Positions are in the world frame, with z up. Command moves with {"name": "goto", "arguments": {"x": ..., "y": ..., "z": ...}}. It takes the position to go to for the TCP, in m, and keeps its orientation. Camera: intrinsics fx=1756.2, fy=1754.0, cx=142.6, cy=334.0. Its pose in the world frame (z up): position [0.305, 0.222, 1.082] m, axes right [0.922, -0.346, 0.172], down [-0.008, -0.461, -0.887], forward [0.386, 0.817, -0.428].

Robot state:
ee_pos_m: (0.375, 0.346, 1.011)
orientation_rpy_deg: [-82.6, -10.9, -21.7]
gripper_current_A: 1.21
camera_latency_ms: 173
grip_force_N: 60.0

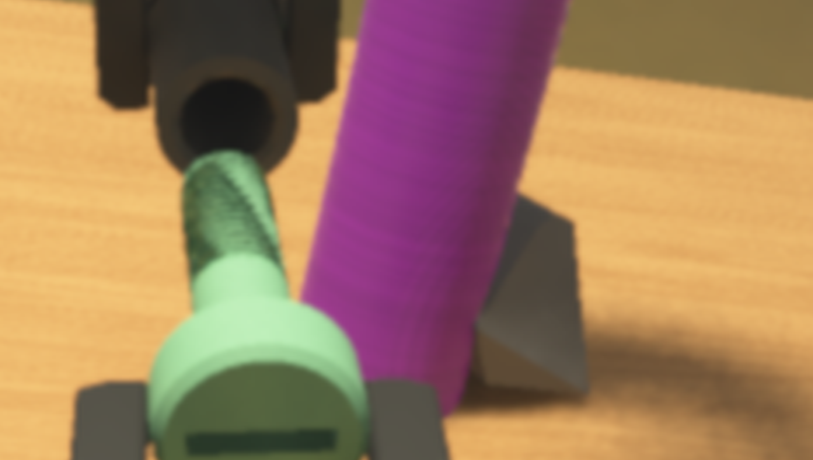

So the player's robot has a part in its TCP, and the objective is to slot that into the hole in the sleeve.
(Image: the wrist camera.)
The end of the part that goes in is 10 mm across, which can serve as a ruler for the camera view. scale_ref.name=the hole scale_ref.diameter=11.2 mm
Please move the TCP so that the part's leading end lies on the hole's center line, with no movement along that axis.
{"name": "goto", "arguments": {"x": 0.377, "y": 0.346, "z": 1.011}}
